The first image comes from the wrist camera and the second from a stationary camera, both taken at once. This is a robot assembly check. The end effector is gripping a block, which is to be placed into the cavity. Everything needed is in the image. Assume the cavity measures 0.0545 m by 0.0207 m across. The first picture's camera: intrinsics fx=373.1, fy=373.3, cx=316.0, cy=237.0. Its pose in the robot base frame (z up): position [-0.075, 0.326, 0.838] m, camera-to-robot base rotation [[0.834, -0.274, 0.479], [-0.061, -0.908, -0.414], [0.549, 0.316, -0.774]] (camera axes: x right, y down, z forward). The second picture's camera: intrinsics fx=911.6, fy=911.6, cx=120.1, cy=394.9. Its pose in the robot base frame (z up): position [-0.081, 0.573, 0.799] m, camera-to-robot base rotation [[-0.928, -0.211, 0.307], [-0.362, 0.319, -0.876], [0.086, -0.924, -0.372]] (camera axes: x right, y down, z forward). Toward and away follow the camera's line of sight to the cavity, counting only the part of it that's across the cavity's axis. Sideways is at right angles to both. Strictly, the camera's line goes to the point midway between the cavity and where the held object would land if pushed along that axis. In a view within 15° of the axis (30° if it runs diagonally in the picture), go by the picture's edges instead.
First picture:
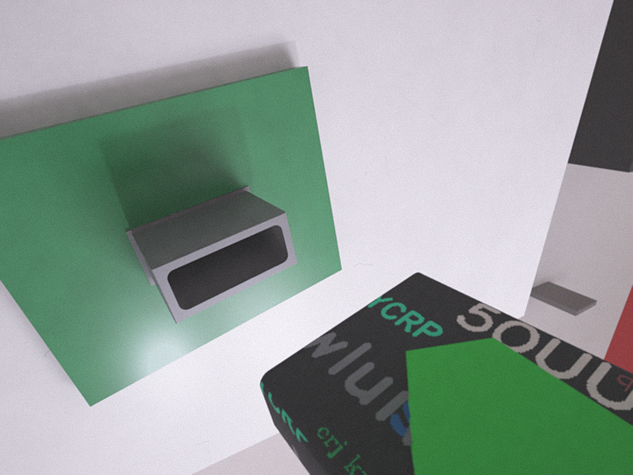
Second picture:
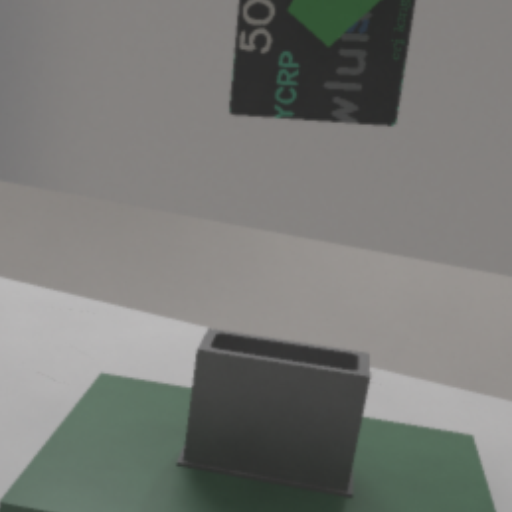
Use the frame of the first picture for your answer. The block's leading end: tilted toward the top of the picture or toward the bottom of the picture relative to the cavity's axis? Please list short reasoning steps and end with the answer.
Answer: Leading end at [352, 342]
10 mm back along its center line: [380, 364]
If it were straight, that would be at [378, 365]
The difference has a component of 1.3 px toward the top of the picture
At about 4.21 px/mm, that's 1.3 / 4.21 = 0.3 mm
Its back end leans asin(0.3 / 10) = 2° that way, so its leading end points toward the bottom of the picture
Answer: Down
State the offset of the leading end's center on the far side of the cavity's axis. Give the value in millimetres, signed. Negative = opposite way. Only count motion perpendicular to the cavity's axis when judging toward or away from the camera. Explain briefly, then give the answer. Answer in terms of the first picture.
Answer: The first picture: leading end at [352, 342], cavity at [233, 265]
The second picture: leading end at [311, 118], cavity at [284, 351]
Let g be the gap along the axis, d the offset away from the first picture's camera, and s the offset downward in the first picture
s ≈ -8.1 mm
In the first picture it looks 35.9 mm out along the axis: 0.53 g + 0.85 d + 0.04 s = 35.9
In the second picture it looks 76.3 mm out along the axis: 0.95 g + 0.28 d + 0.12 s = 76.3
Solving: g = 84.3 mm, d = -9.9 mm
Answer: -9.9
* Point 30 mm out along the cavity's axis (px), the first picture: [262, 295]
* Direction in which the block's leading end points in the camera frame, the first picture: [-0.58, -0.30, 0.76]
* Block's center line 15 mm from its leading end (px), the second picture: [317, 70]
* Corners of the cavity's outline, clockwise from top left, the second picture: [216, 332], [359, 354], [359, 371], [208, 348]
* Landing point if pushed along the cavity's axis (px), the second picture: [273, 359]
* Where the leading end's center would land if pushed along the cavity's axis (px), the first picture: [232, 239]
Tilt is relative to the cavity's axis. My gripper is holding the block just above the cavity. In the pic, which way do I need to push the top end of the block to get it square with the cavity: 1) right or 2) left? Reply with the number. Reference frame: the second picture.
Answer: 1
